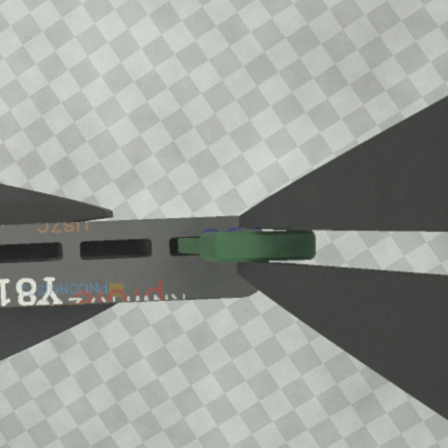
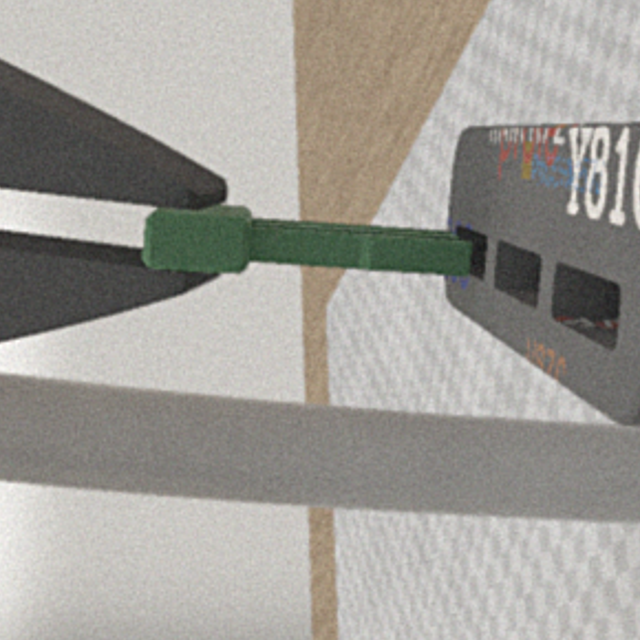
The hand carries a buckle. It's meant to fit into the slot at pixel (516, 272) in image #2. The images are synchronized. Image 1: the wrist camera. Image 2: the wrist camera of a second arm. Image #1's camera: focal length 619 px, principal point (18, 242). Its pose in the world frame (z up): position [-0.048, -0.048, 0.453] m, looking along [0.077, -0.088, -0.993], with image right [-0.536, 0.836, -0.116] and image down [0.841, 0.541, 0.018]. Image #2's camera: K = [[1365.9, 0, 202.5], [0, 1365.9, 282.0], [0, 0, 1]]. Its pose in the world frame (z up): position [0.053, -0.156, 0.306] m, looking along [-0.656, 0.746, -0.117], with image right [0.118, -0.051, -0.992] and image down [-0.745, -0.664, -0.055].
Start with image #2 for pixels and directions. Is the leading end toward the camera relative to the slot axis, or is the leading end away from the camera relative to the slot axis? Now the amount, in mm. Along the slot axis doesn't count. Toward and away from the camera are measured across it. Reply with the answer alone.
29 mm away

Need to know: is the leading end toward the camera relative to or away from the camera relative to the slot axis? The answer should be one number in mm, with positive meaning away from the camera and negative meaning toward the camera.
29

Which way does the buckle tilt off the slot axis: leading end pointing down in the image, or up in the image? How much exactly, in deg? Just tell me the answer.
0°

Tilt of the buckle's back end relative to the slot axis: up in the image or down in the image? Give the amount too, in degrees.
0°

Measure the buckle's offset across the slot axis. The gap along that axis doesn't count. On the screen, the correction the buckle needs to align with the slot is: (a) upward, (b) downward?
(b) downward

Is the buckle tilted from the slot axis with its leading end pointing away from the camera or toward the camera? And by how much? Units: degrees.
2° toward

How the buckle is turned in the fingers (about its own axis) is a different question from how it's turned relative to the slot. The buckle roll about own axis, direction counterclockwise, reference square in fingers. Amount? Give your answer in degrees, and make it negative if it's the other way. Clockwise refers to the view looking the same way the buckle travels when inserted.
4
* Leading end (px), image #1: (208, 244)
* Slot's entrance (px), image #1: (115, 249)
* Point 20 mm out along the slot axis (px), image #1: (126, 250)
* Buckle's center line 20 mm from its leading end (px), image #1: (232, 245)
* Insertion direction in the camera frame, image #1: [0.00, -0.01, 1.00]
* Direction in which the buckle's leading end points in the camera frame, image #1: [-0.04, -0.01, 1.00]
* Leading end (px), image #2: (459, 252)
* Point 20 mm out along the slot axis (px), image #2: (346, 261)
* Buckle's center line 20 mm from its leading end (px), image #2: (315, 243)
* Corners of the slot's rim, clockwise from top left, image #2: (497, 238), (542, 255), (537, 311), (493, 287)
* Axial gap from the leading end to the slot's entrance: 1 mm
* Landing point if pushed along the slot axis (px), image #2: (468, 253)
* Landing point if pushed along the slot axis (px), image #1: (207, 244)
